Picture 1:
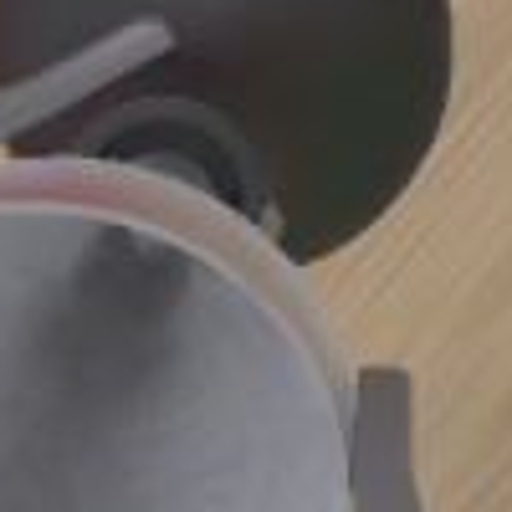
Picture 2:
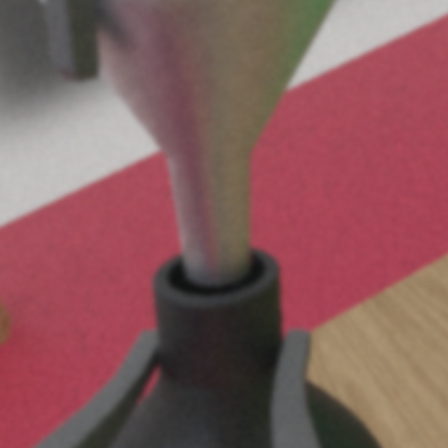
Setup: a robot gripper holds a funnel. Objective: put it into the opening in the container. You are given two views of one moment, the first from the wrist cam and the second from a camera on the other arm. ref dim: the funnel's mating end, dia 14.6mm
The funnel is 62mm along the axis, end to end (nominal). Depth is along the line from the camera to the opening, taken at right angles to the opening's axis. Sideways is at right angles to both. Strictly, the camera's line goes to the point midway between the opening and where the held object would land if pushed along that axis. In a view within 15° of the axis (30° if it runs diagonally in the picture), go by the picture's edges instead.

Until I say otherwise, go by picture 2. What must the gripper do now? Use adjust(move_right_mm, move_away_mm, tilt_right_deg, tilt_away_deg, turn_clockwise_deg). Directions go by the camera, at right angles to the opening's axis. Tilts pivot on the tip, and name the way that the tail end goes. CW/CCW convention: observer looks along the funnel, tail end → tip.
adjust(-0.3, 0.4, 0, 0, 0)
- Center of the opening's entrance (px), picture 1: (164, 193)
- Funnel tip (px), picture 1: (163, 199)
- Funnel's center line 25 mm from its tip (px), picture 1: (126, 291)
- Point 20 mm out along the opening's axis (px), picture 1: (136, 263)
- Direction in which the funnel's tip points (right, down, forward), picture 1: [0.01, -0.20, 0.98]
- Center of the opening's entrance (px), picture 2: (216, 271)
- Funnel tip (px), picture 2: (218, 269)
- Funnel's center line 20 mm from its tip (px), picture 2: (211, 168)
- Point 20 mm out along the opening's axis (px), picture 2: (209, 170)
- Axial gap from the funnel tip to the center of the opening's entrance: 1 mm
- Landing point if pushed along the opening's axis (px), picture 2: (218, 272)
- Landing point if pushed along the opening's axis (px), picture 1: (164, 197)
